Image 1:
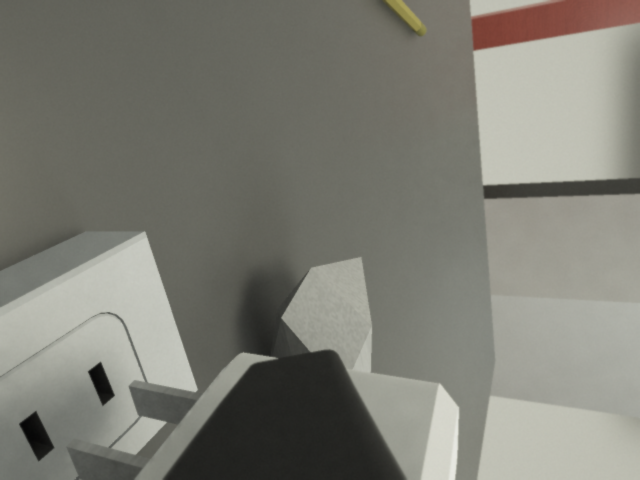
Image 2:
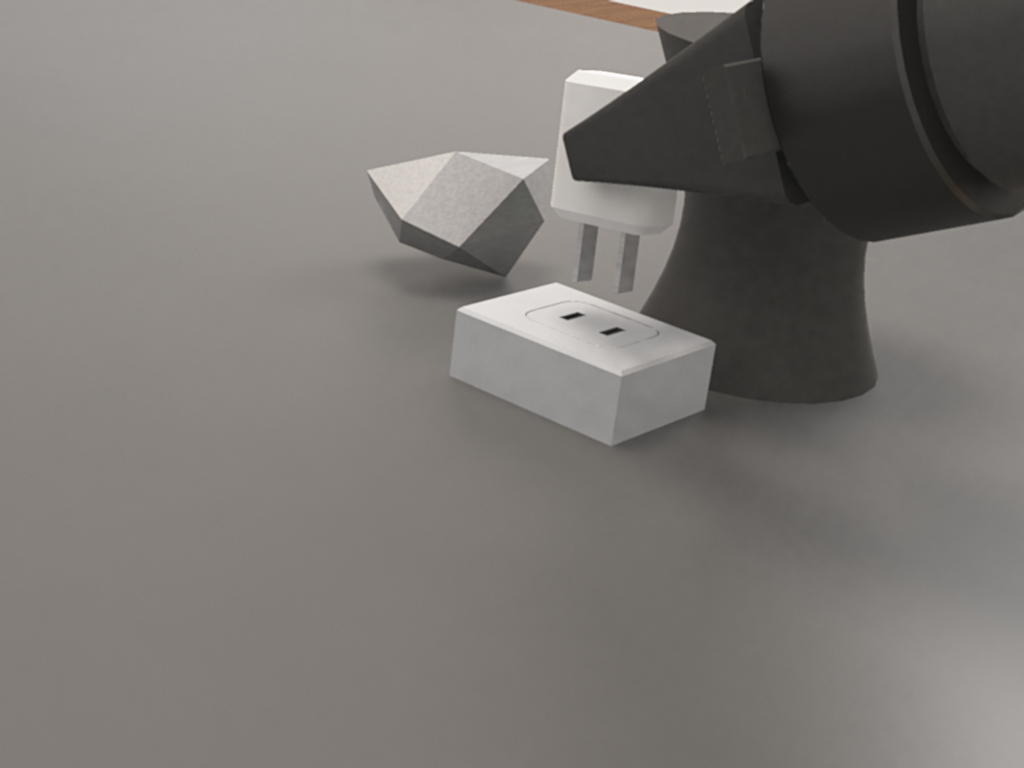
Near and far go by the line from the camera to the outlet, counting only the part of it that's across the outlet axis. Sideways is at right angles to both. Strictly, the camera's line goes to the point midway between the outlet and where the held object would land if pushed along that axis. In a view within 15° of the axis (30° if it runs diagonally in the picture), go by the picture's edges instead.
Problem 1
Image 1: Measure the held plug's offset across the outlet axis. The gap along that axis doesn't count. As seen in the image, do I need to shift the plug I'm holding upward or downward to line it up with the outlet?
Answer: upward
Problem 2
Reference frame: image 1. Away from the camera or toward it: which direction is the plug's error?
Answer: Toward the camera.
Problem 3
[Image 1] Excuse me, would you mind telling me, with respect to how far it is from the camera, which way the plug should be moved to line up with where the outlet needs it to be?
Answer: Farther from the camera
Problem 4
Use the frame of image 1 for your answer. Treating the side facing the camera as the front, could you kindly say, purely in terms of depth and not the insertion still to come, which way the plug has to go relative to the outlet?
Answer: Toward the back
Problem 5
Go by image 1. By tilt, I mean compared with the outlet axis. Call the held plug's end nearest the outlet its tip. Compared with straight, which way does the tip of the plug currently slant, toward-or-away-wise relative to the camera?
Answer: Toward the camera
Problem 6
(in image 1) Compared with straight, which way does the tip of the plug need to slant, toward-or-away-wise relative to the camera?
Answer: Away from the camera
